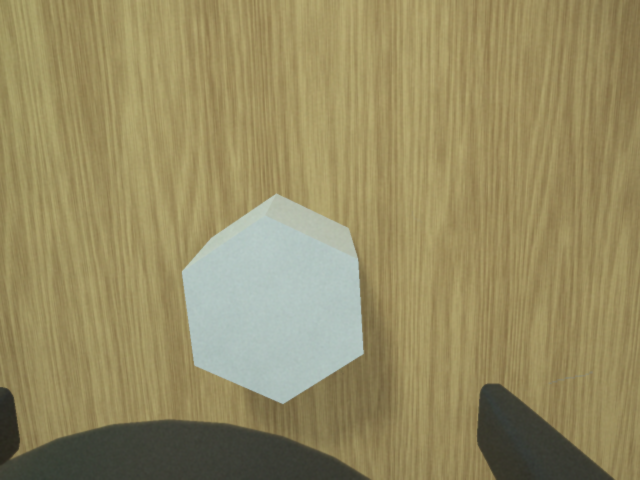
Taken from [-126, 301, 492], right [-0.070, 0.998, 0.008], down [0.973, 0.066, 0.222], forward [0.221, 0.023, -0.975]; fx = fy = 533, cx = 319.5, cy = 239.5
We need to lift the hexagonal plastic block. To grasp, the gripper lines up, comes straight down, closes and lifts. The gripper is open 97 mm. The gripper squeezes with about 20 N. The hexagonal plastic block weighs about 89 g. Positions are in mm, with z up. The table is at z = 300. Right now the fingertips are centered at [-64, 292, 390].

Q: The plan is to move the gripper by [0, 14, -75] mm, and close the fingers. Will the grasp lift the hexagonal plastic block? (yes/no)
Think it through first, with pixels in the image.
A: Open fingertips: [174, 303] and [453, 301]
Their height above the table: 16 mm
Way in: clear.
The fingers overlap it by 29 mm from their tips.
Width at the pads: 51 mm
Once gripped, the pads press on it head-on.
Weight: about 89 g
Center of mass: [279, 289], 7 mm horizontally from the middle of where it's gripped
The pads can hold that.
Answer: yes

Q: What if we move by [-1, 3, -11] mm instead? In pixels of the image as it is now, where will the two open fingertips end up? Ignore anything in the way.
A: [54, 389] and [477, 386]
